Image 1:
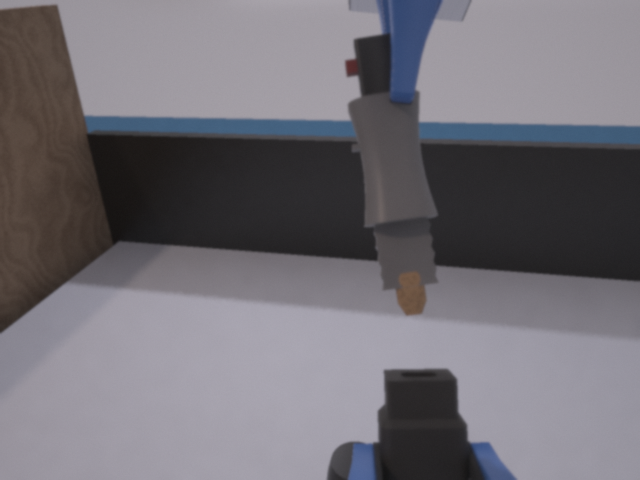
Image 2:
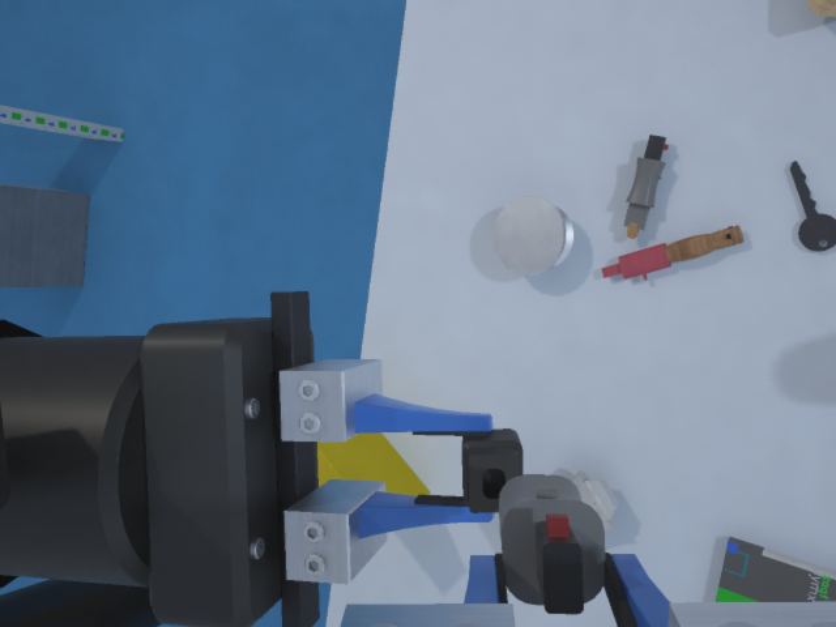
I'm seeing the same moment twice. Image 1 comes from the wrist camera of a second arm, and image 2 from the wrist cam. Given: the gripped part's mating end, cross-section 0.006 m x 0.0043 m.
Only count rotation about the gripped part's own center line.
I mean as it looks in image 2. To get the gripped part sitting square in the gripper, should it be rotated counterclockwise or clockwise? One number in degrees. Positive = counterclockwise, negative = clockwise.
0
